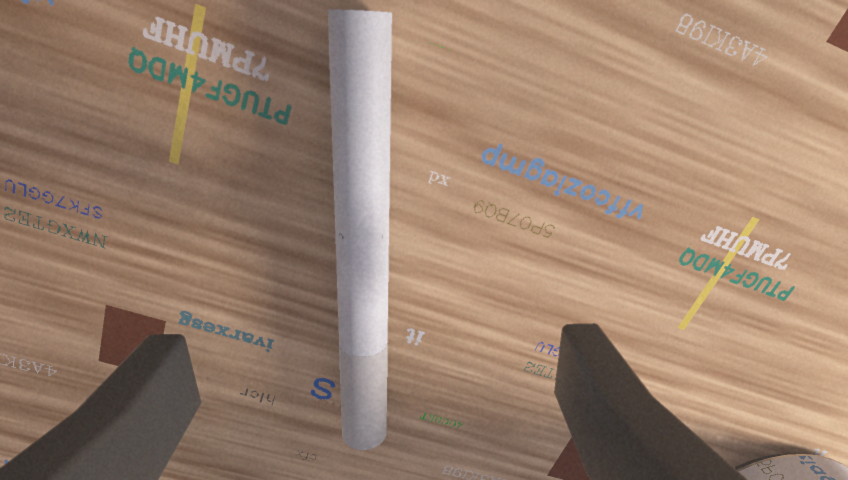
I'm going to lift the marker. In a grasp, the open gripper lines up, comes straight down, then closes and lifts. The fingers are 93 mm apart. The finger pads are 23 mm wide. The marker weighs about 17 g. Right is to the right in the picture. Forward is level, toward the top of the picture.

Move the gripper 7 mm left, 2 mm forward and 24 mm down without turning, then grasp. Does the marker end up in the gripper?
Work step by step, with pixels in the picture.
Open fingertips: (202, 315) and (514, 307)
Their height above the table: 19 mm
Way in: clear.
Between the pads: nothing. They close 3 mm short of it.
Answer: No.
